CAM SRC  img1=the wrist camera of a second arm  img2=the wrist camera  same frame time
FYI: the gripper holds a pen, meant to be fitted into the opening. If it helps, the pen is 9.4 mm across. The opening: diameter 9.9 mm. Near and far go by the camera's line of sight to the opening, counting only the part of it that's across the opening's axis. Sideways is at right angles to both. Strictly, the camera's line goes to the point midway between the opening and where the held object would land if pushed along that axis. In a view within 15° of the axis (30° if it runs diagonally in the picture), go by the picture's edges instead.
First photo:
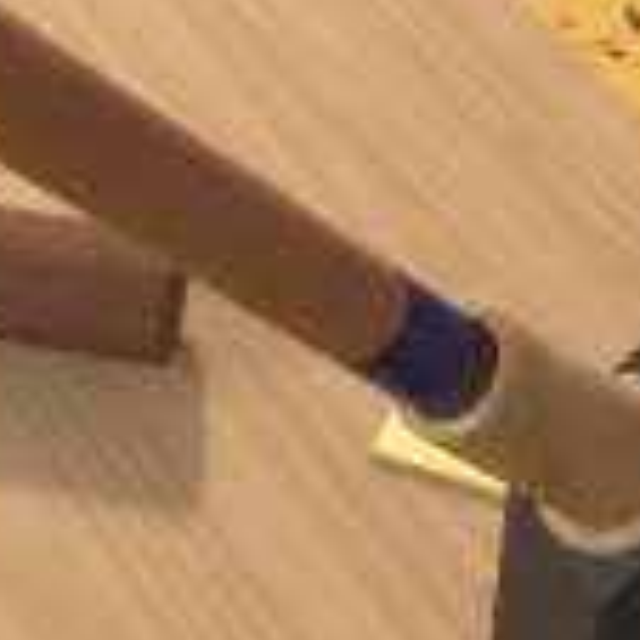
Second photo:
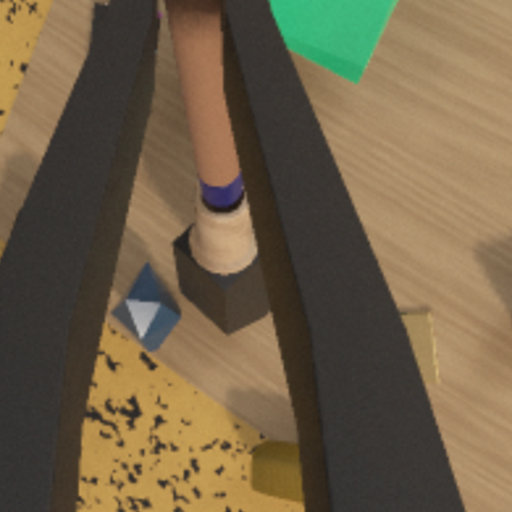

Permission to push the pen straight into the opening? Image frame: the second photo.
No. Tilt the pen's tail end 3 degrees right, pivoting on its leading end. Then slide it straight in.

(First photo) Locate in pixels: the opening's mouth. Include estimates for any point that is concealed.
(450, 367)

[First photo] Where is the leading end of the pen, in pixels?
(431, 356)

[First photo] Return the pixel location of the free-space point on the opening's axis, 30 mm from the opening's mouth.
(228, 237)

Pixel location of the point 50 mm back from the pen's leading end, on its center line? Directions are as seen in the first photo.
(52, 119)

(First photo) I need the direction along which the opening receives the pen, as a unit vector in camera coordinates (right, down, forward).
[0.62, 0.37, 0.69]

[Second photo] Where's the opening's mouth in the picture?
(222, 194)

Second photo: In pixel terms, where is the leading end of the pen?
(221, 189)

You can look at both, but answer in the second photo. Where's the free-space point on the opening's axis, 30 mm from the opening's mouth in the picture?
(219, 130)

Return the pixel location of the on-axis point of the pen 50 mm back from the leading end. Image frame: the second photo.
(203, 70)

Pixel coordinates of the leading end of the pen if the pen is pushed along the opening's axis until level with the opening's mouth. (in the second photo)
(222, 194)

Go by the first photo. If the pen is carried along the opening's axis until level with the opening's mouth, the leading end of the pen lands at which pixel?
(450, 367)

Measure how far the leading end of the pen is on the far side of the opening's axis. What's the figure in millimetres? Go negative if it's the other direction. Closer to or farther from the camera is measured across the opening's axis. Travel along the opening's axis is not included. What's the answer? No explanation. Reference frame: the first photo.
0.0
